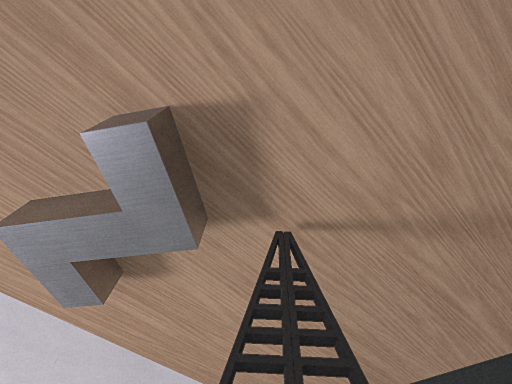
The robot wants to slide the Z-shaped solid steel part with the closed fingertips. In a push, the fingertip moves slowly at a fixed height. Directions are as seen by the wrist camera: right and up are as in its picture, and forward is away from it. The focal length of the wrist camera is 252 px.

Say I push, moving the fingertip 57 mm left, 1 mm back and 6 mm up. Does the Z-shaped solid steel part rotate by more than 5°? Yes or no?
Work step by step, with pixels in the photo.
The push goes from [283, 235] to [175, 224].
In the photo, it goes mostly left.
The center of mass is at [108, 222]. Projected to the push's height, it's at [112, 218].
The push's line passes through the center of mass.
Pushing left, through the center of mass, slides it with almost no turn.
Answer: No
